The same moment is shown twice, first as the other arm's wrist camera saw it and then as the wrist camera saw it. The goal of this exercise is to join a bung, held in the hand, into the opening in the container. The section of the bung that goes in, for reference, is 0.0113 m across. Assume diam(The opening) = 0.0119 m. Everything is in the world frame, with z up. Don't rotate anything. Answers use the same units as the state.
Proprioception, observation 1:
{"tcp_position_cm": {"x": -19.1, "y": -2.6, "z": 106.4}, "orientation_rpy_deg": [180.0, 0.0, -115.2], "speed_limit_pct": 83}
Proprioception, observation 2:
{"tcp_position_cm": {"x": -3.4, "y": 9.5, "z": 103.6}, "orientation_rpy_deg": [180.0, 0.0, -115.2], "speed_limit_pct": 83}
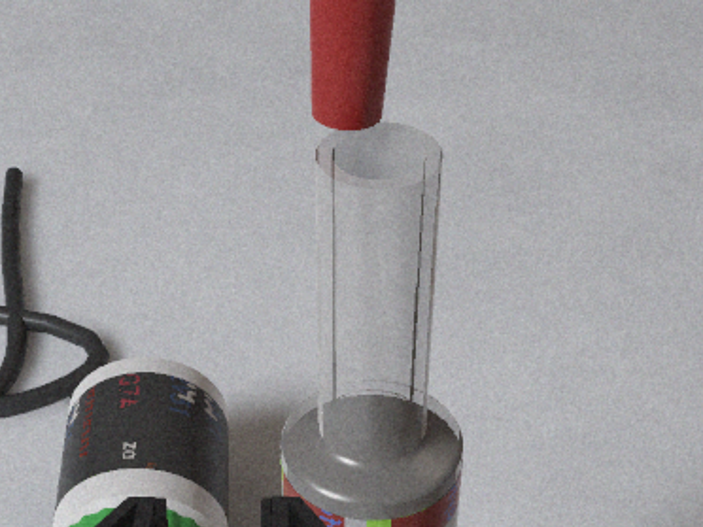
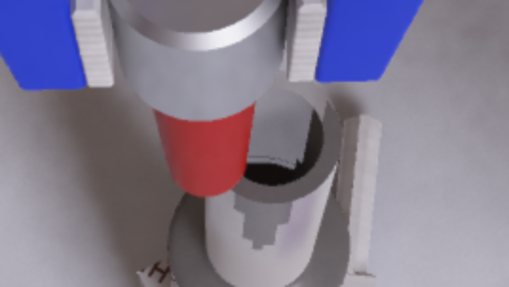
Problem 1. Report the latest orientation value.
[180.0, 0.0, -115.2]
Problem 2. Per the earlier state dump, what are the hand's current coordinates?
{"x": -3.4, "y": 9.5, "z": 103.6}
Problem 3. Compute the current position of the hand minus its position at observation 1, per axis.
{"x": 15.7, "y": 12.1, "z": -2.8}
